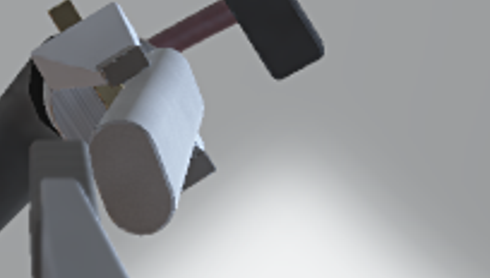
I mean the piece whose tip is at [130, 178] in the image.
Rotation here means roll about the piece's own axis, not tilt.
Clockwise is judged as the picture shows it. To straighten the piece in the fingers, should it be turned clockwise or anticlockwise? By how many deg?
11 degrees anticlockwise
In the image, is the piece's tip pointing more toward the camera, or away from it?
Toward
